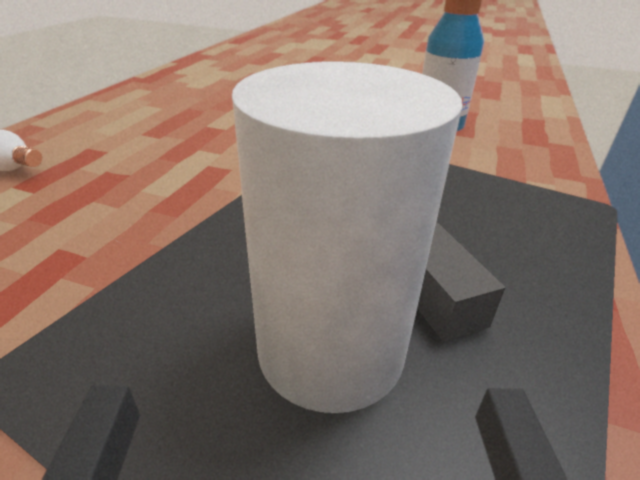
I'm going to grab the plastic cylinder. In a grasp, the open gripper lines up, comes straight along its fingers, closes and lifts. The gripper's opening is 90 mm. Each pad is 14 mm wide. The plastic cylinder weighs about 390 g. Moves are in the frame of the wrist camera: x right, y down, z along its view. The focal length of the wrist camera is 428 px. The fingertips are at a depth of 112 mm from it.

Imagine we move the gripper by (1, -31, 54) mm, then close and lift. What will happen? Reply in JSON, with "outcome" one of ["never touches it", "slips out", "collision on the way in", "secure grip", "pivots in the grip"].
{"outcome": "secure grip"}

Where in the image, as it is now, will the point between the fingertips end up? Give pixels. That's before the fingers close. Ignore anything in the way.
(316, 268)
